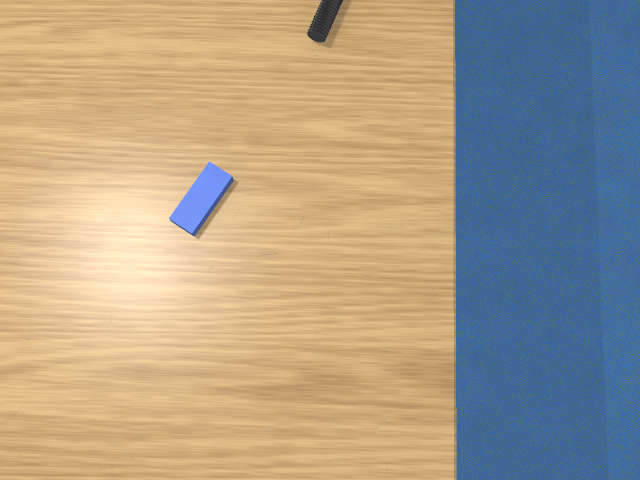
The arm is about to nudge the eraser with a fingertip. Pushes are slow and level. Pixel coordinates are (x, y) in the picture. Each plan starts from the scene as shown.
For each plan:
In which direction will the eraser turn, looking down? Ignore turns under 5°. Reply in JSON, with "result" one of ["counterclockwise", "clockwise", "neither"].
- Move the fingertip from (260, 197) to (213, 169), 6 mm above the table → {"result": "counterclockwise"}
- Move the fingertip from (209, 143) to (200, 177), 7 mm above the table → {"result": "clockwise"}
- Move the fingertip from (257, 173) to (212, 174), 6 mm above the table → {"result": "counterclockwise"}
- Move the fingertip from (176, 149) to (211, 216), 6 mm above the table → {"result": "clockwise"}
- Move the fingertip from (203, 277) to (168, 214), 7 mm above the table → {"result": "clockwise"}
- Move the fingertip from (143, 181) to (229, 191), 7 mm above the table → {"result": "clockwise"}
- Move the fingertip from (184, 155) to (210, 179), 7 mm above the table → {"result": "clockwise"}
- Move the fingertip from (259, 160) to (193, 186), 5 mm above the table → {"result": "counterclockwise"}
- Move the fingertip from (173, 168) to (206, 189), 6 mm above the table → {"result": "clockwise"}
